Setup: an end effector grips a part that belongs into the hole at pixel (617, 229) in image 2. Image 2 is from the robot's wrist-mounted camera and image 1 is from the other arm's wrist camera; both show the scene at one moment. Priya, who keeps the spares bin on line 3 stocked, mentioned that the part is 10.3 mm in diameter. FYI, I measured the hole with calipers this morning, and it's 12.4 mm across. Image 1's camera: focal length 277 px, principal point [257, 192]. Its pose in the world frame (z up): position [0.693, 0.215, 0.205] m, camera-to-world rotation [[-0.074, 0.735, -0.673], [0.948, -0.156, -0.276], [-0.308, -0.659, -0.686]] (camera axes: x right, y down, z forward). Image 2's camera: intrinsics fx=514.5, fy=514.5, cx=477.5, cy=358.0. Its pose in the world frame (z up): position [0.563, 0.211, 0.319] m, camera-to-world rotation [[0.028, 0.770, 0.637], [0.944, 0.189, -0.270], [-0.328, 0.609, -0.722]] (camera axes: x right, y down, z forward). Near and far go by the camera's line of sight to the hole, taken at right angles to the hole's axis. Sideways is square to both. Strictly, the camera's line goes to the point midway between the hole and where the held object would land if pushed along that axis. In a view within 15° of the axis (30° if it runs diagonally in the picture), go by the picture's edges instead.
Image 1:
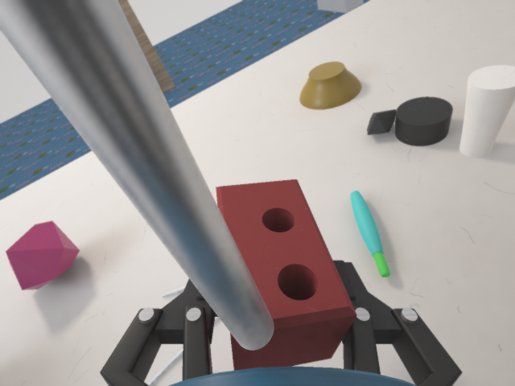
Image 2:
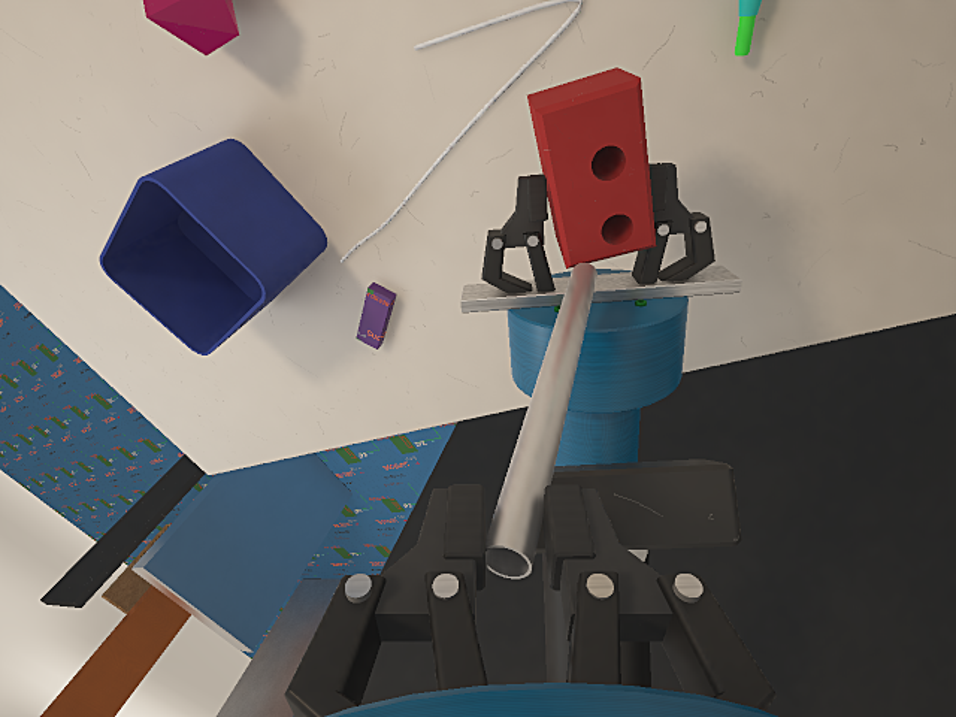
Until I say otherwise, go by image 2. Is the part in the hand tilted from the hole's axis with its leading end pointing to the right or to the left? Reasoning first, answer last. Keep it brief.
Leading end at [584, 274]
50 mm back along its center line: [566, 338]
If it were straight, that would be at [609, 340]
The difference has a component of 37.3 px to the left
At about 3.13 px/mm, that's 37.3 / 3.13 = 11.9 mm
Its rear end leans asin(11.9 / 50) = 14° that way, so its leading end points to the right
Final answer: Right
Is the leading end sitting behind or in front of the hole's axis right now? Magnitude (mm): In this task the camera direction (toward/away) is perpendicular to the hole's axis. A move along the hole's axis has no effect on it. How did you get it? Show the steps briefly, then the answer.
Image 2: leading end at [584, 274], hole at [617, 229]
Image 1: leading end at [254, 328], hole at [297, 281]
Let g be the gap along the axis, d the offset away from image 2's camera, and s the offset to the right in image 2
s ≈ -18.8 mm
In image 2 it looks 7.9 mm out along the axis: 0.42 g + 0.9 d + 0.1 s = 7.9
In image 1 it looks -14.1 mm out along the axis: 0.52 g - 0.63 d + 0.58 s = -14.1
Solving: g = 4.5 mm, d = 8.8 mm
Final answer: Behind, 8.8 mm
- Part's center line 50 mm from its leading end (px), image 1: [163, 178]
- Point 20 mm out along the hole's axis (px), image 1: [307, 240]
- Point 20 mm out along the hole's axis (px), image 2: [629, 249]
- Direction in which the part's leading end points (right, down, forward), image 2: [0.28, -0.55, 0.79]
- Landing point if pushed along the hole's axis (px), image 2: [582, 270]
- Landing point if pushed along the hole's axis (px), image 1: [254, 334]
